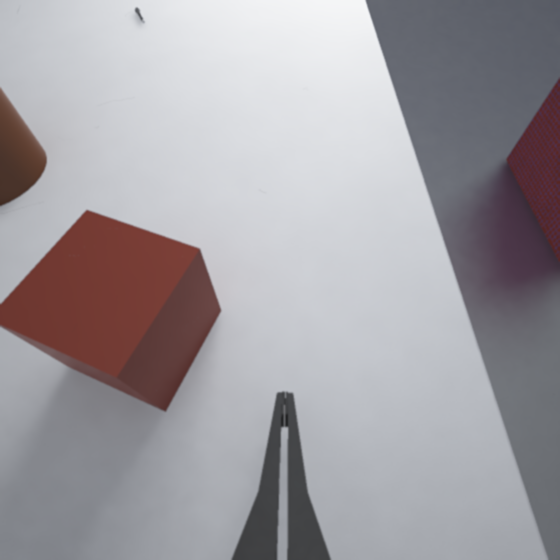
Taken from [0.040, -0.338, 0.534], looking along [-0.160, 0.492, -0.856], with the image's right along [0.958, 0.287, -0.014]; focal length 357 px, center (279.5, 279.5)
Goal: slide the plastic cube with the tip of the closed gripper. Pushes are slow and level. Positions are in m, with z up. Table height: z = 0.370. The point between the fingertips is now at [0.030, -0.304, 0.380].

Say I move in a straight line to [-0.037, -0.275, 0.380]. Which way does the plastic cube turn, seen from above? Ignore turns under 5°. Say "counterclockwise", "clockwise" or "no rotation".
counterclockwise
